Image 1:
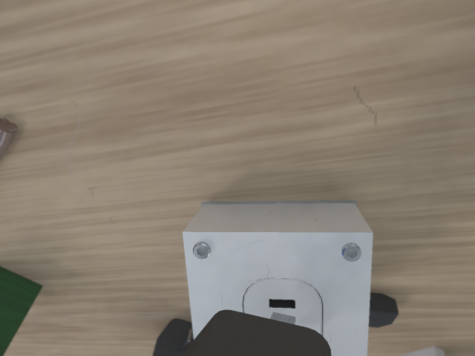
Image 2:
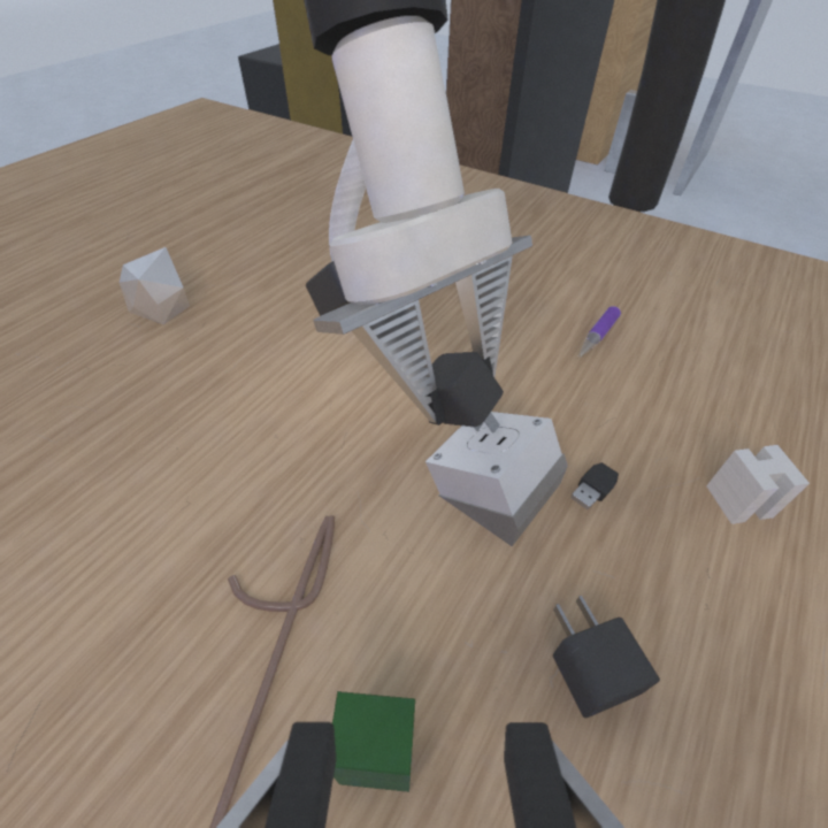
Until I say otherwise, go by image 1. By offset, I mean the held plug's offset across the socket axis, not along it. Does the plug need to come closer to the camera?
No.
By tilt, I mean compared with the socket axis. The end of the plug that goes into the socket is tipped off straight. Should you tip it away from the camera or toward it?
toward
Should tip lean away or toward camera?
toward
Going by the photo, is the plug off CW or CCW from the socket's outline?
It's off 3° CW.
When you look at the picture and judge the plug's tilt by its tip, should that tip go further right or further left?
The tip should go further left.
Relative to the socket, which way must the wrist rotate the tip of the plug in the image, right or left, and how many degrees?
Left, 13 degrees
